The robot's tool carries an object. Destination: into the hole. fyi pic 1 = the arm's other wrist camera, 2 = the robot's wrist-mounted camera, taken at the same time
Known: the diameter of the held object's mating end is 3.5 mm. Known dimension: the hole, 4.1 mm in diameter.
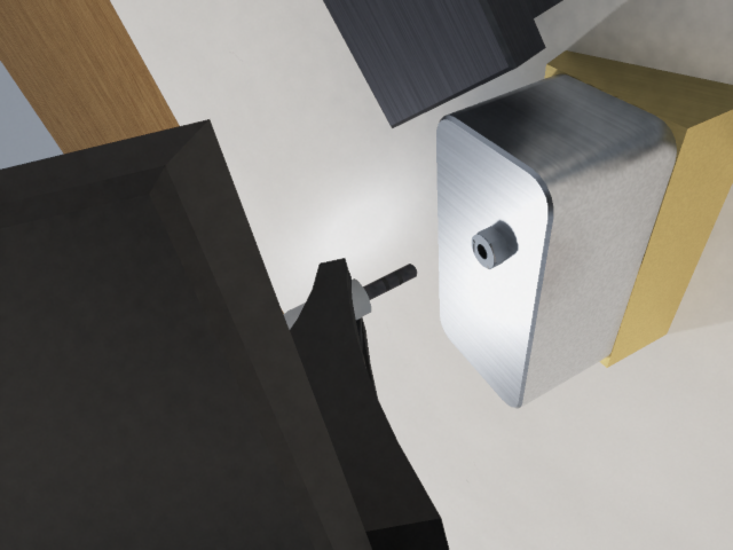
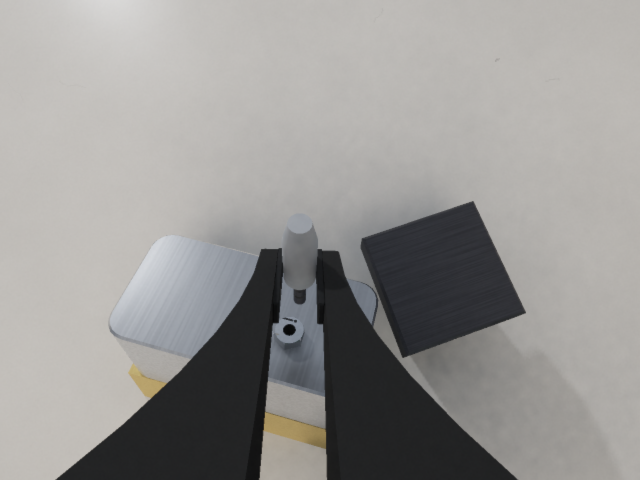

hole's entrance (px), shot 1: [482, 251]
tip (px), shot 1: [414, 269]
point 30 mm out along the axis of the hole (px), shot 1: [373, 302]
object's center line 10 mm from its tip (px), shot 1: [377, 288]
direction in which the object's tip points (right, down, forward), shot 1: [0.85, -0.42, 0.31]
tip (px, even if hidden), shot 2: [299, 299]
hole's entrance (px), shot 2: [289, 329]
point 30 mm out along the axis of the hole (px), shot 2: [289, 280]
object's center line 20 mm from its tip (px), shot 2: [299, 263]
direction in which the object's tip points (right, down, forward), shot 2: [-0.06, 0.55, 0.83]
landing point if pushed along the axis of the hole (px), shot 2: [298, 327]
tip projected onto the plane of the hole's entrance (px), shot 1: [478, 239]

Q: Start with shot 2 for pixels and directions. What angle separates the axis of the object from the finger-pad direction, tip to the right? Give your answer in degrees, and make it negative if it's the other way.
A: 1

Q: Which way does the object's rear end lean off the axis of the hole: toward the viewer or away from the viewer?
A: toward

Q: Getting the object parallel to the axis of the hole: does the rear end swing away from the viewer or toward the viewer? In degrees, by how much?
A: 2° away

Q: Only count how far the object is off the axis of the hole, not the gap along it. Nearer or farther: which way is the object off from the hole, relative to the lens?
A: Farther

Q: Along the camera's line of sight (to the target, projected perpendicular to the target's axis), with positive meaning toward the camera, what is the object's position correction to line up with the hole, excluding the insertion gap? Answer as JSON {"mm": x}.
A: {"mm": 0.8}

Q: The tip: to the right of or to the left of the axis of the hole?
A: right

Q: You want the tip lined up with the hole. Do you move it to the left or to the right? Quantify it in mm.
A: 3.0 mm left

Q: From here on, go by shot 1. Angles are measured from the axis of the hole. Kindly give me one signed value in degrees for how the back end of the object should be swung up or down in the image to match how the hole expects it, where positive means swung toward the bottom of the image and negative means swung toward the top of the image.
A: -2°
